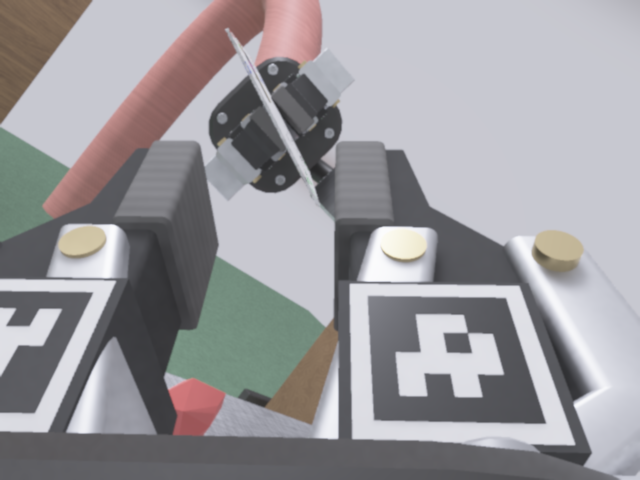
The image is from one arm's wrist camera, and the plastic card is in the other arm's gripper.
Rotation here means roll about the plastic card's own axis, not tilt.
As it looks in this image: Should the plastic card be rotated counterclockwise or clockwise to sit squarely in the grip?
Counterclockwise

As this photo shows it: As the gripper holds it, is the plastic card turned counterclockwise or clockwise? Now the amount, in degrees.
Clockwise, 15°

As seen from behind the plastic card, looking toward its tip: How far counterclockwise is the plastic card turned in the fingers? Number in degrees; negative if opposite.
15
